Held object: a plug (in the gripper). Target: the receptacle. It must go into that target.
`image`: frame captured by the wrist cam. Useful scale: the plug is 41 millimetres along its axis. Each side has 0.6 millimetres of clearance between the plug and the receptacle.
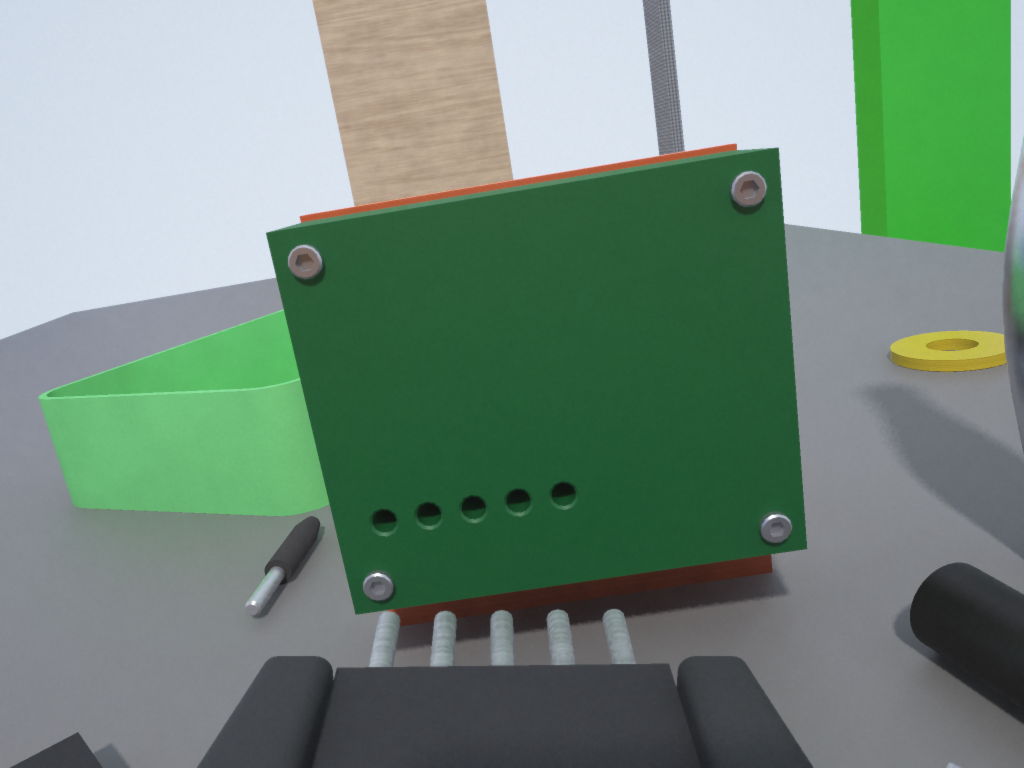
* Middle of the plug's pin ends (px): (501, 619)
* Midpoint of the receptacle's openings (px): (473, 509)
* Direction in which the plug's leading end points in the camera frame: [-0.02, -0.36, 0.93]
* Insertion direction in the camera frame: [0.00, -0.26, 0.96]
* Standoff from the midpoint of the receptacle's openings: 29 mm
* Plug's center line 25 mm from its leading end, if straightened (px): (500, 737)
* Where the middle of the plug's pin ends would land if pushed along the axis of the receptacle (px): (502, 531)
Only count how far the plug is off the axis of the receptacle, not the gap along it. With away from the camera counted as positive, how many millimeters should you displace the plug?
-4 mm
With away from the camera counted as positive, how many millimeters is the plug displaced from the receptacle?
4 mm
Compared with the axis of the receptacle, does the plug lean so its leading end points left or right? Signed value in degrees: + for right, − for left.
-1
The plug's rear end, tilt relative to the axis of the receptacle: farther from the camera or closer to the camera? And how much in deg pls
Farther, 6°
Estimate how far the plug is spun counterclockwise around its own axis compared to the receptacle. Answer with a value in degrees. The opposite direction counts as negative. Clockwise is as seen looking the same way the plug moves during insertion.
-9
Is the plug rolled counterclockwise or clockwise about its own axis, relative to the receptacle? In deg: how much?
Clockwise, 9°
